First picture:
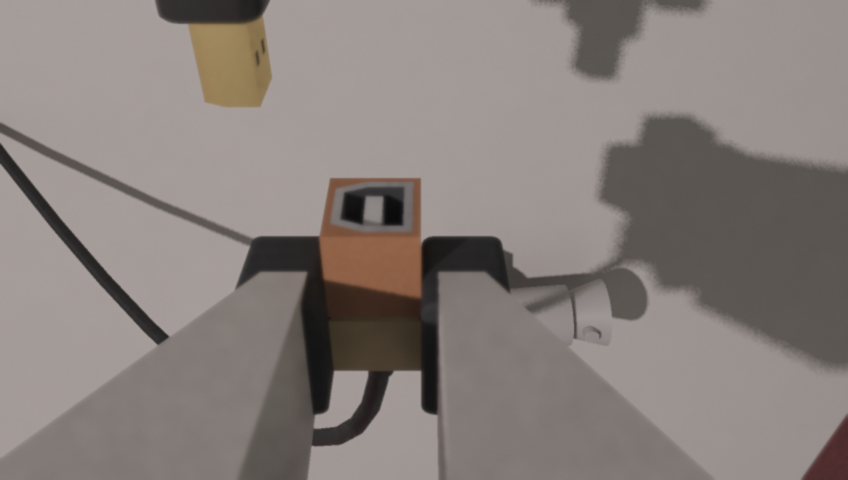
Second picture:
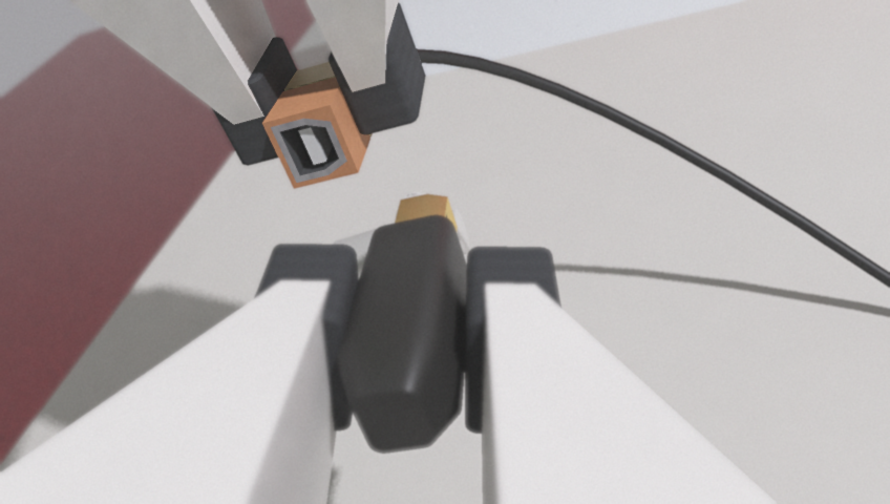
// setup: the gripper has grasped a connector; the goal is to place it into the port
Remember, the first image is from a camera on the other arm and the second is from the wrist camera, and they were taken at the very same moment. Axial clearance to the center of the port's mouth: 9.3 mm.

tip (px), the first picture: (238, 93)
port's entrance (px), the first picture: (373, 205)
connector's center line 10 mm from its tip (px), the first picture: (224, 18)
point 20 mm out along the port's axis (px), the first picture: (365, 53)
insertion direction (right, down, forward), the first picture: [0.00, 0.79, 0.61]
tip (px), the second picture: (430, 215)
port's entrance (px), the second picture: (311, 148)
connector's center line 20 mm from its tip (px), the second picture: (416, 291)
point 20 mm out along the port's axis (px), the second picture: (279, 212)
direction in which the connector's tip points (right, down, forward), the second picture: [0.08, -0.54, 0.84]
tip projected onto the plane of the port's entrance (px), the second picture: (435, 186)
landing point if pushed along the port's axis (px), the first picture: (249, 155)

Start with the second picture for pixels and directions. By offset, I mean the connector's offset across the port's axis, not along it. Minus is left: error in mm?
21.3 mm

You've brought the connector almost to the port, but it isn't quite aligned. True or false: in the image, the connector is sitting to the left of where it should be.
False

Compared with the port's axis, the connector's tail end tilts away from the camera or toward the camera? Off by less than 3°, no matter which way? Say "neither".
neither

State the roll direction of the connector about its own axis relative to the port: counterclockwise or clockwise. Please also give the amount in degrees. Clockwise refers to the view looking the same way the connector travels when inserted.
clockwise, 1°
